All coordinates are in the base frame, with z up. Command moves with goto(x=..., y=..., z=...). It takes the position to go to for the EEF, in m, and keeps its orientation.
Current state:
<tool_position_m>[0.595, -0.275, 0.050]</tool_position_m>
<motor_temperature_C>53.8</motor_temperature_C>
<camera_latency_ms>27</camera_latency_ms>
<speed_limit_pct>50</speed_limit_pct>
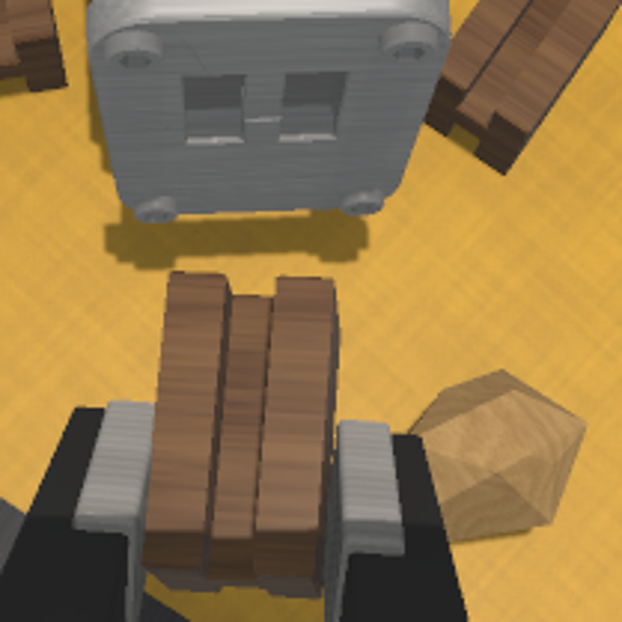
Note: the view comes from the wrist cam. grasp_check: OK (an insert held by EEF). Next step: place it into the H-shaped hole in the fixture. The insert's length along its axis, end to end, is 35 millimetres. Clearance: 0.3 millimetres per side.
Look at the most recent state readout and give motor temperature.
53.8 C

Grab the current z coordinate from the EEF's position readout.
0.050 m
